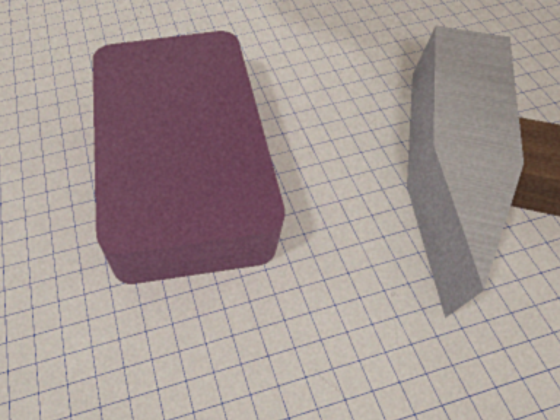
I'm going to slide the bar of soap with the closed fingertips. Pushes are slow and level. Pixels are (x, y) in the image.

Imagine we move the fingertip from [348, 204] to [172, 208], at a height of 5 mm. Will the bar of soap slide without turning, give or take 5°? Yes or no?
No
